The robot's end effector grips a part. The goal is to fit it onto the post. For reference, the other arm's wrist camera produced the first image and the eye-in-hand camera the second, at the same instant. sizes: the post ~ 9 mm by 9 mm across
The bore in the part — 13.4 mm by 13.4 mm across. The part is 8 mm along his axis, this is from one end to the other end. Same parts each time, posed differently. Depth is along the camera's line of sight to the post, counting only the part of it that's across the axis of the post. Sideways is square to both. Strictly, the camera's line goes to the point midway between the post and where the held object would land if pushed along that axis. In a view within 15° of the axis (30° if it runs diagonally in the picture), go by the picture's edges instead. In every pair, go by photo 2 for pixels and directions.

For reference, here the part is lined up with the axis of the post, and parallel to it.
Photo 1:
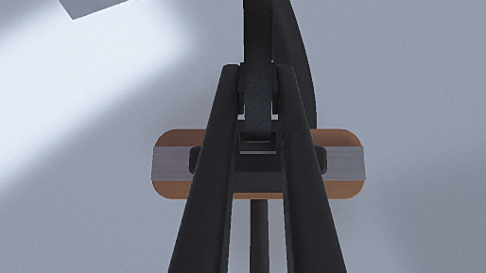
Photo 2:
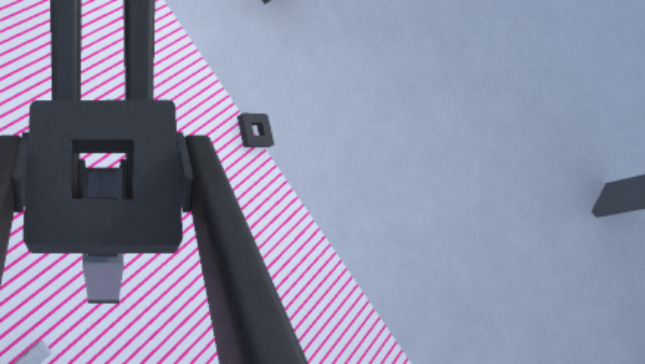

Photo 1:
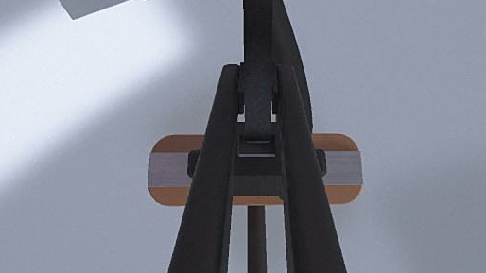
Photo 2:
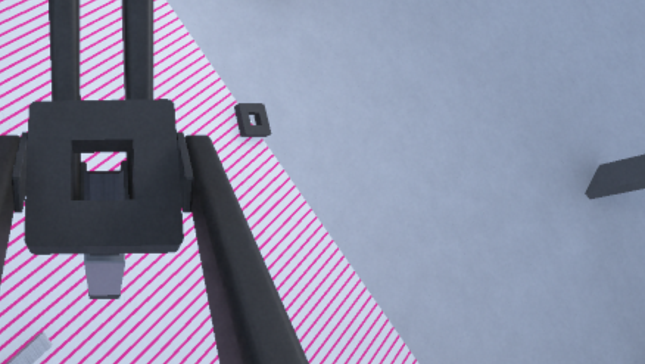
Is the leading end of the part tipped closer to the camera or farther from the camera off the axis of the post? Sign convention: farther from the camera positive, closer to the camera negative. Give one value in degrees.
0.2
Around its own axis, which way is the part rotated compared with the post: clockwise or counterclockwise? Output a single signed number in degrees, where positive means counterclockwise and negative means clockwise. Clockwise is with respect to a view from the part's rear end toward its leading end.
0.0
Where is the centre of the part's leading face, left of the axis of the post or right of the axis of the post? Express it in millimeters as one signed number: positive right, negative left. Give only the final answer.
-0.4
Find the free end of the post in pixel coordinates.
(104, 187)
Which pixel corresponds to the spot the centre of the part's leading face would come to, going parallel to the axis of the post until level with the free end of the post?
(102, 185)

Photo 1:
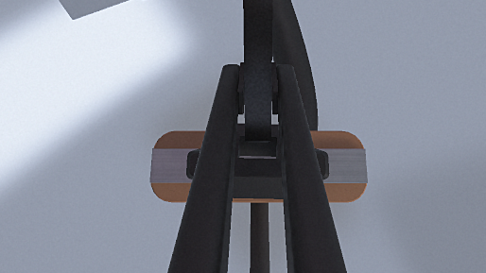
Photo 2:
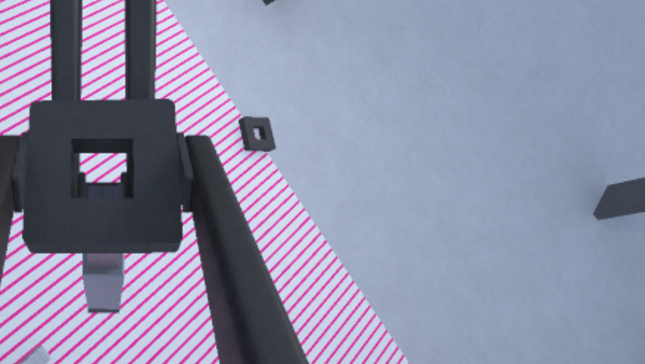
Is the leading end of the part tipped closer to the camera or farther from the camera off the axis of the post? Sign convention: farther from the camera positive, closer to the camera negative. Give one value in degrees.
-1.4
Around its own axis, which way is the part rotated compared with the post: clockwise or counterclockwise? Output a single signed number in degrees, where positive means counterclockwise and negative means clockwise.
0.2
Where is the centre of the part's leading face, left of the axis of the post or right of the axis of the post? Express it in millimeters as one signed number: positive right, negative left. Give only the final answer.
0.1
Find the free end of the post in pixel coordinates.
(102, 199)
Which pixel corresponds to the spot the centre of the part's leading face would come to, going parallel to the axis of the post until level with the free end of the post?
(103, 183)

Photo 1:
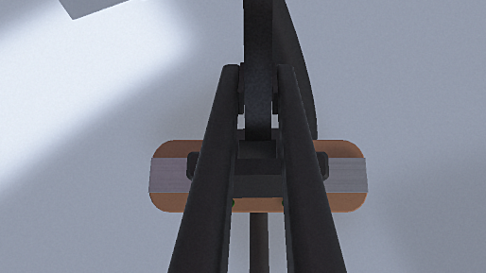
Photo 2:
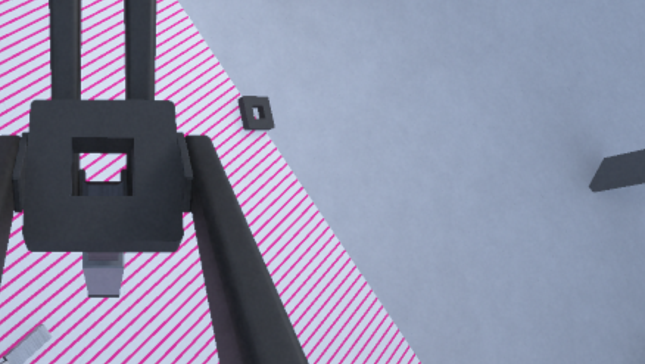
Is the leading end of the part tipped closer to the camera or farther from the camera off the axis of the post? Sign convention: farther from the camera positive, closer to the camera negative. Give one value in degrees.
-6.3
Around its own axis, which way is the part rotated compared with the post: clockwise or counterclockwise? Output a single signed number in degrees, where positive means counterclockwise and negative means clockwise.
0.0
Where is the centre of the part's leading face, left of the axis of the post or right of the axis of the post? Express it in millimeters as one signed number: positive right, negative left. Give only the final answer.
-0.1
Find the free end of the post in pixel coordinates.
(103, 199)
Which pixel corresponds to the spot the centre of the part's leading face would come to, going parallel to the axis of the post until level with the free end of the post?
(102, 183)

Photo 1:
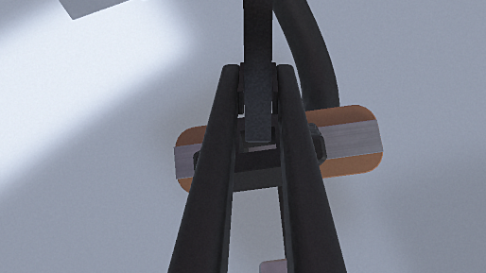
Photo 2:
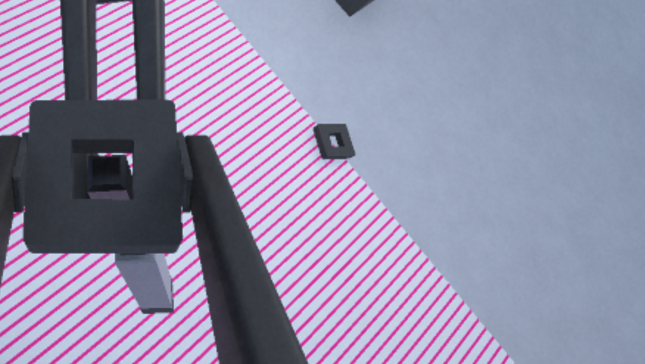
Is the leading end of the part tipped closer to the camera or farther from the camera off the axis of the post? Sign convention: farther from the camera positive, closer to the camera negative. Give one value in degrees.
6.2
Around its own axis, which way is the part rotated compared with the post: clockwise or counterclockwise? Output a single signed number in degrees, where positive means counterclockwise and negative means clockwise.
0.0
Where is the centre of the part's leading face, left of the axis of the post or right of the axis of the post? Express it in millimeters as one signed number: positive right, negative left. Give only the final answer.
-1.6
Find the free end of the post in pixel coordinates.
(106, 171)
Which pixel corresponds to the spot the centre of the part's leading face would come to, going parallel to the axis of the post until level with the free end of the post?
(105, 186)

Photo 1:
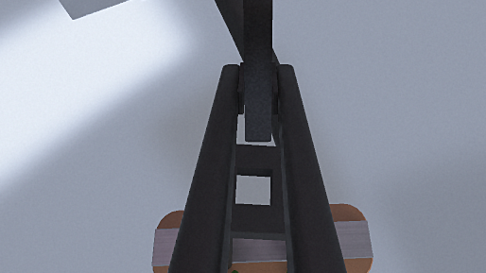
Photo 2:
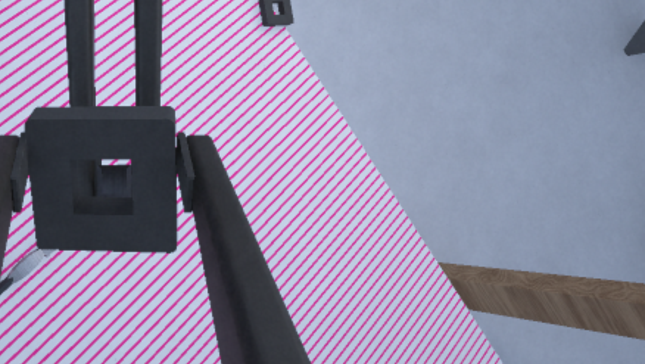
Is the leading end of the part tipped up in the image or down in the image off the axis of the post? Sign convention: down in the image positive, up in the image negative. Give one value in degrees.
-30.6
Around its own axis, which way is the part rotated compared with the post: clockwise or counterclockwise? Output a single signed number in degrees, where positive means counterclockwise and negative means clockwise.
0.0
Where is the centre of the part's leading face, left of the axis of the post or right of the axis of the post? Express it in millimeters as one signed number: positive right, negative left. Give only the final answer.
-1.3
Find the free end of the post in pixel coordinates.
(114, 181)
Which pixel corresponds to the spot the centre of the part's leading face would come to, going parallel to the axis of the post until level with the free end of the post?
(109, 177)
